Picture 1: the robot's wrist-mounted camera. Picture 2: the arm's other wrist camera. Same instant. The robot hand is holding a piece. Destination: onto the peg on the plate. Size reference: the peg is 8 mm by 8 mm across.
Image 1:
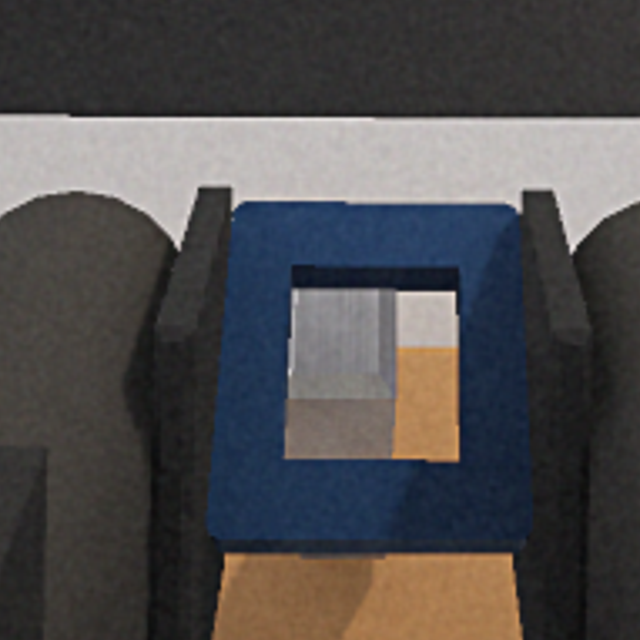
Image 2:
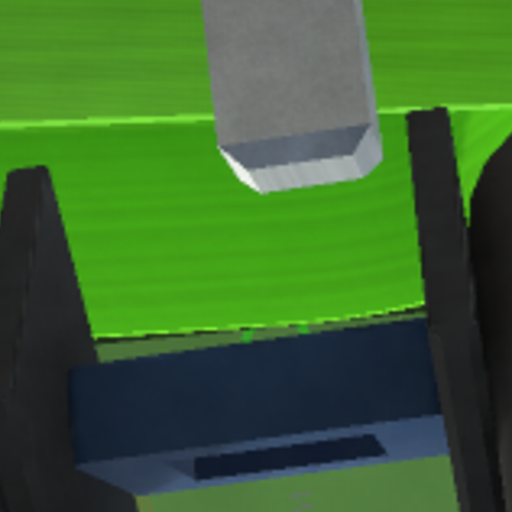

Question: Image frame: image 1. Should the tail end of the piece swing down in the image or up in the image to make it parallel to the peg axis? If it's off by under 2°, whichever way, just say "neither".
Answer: neither
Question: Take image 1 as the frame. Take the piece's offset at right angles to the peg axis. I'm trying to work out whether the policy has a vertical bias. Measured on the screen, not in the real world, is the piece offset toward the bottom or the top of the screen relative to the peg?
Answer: Bottom
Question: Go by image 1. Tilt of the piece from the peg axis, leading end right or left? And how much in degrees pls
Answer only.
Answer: 0°
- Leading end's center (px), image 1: (373, 380)
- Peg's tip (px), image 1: (336, 326)
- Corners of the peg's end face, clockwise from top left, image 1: (296, 281), (379, 282), (378, 373), (292, 373)
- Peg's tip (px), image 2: (305, 174)
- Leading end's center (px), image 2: (269, 366)
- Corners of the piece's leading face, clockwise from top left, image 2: (61, 366), (433, 314), (451, 366), (130, 410)
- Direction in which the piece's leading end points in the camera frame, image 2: [-0.12, -0.93, 0.34]
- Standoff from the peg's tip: 10.7 mm
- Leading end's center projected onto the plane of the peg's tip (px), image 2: (244, 156)
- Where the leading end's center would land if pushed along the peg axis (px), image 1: (372, 426)
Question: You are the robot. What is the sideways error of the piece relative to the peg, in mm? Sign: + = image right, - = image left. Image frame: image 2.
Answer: -3.0 mm
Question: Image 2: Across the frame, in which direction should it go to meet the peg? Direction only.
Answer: right
